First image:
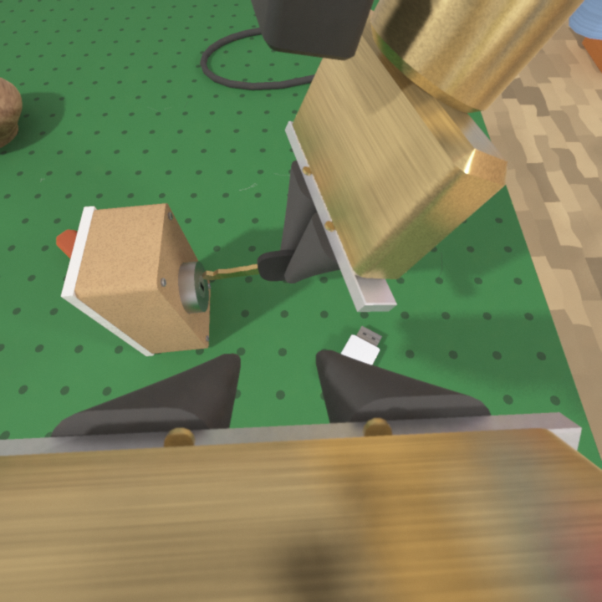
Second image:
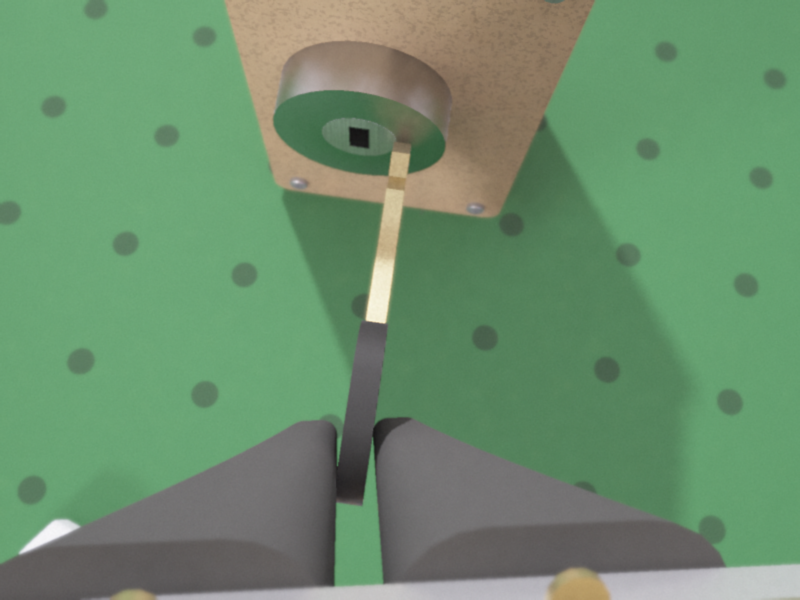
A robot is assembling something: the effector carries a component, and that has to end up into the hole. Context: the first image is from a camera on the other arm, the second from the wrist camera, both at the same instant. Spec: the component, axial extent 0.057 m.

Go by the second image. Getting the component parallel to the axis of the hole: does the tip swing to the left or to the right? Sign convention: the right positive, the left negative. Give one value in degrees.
0

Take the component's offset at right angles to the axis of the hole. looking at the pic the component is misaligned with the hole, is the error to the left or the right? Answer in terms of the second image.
to the right

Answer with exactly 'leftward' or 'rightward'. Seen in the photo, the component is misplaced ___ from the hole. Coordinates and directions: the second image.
rightward

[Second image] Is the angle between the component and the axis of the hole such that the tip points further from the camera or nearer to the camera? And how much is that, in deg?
Further, 3°
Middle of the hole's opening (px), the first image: x=202, y=286
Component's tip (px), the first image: x=203, y=276
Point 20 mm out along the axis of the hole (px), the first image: x=238, y=283
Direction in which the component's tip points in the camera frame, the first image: [-0.99, 0.12, 0.03]
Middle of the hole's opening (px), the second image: x=359, y=137
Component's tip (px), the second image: x=402, y=145
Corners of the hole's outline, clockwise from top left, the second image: x=348, y=126, x=369, y=129, x=369, y=148, x=349, y=145
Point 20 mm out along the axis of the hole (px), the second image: x=340, y=253
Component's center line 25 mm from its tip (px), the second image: x=380, y=289
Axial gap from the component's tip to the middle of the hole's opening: 0 mm
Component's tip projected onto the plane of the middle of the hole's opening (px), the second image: x=402, y=144
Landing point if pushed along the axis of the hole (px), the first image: x=202, y=276

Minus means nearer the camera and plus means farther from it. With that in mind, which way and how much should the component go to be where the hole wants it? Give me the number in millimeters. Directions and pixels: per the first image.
-4 mm

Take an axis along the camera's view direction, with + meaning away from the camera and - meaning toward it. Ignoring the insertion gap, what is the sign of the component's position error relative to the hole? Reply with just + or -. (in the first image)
+
